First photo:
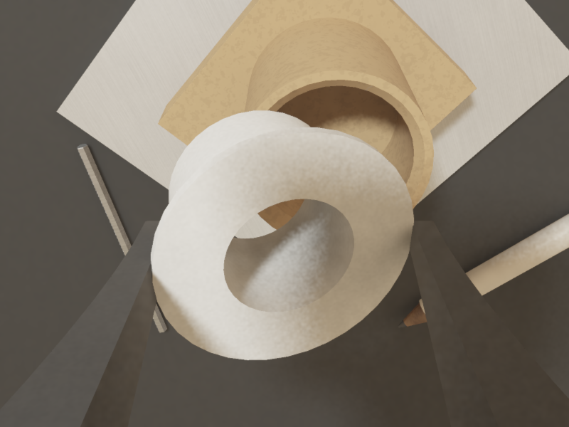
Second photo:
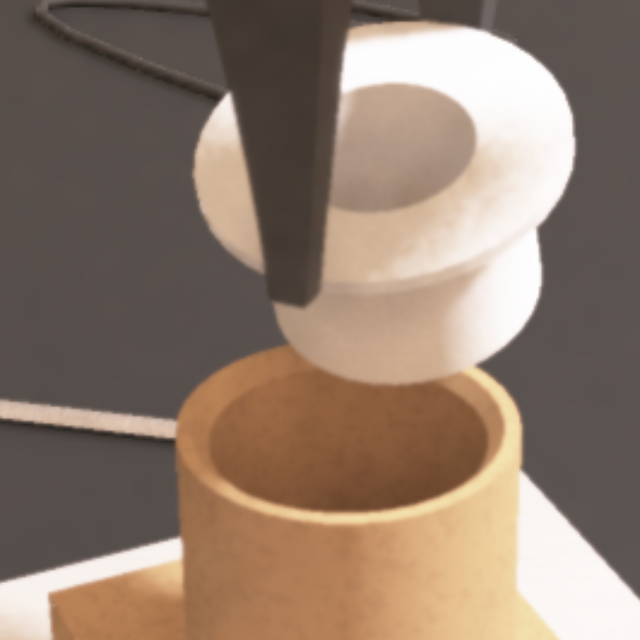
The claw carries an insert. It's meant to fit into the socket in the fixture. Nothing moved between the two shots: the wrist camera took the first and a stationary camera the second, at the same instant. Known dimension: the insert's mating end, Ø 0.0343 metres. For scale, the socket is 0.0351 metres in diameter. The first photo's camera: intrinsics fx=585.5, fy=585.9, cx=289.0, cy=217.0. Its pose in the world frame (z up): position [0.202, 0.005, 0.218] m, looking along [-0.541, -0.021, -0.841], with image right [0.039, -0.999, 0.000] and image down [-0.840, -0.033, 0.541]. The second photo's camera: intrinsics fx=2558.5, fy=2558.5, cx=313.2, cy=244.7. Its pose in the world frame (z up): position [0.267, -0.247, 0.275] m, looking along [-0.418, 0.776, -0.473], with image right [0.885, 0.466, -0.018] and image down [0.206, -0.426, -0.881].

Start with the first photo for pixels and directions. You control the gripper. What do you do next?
Tilt the insert's tail end 18 degrees left, pivoting on its leading end. Shift the insert 17.3 mm right and 0.8 mm away from the camera. Then push it straight in.
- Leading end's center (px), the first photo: (254, 190)
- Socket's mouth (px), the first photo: (335, 165)
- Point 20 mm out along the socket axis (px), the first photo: (342, 214)
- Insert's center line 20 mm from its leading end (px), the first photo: (283, 244)
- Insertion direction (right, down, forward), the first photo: [0.00, -0.54, 0.84]
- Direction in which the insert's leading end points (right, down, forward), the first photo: [-0.31, -0.52, 0.80]
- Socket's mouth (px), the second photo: (348, 425)
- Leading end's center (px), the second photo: (406, 284)
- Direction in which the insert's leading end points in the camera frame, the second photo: [0.15, 0.71, 0.69]
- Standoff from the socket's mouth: 11.4 mm
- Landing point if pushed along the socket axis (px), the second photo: (406, 361)
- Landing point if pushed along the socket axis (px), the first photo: (256, 164)
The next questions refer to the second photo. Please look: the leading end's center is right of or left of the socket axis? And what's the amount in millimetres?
Right, 7.5 mm
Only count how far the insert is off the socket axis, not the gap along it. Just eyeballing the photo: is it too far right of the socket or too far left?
It's too far right.
